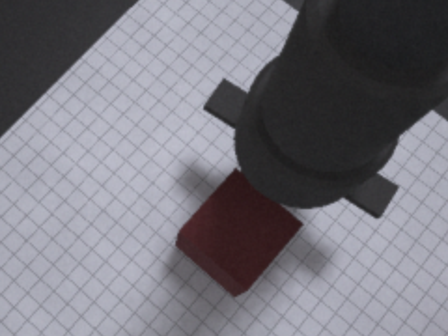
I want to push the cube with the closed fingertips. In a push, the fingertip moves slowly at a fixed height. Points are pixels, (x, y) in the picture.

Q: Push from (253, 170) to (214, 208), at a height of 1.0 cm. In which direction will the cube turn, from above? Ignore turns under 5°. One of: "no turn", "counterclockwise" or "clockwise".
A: counterclockwise
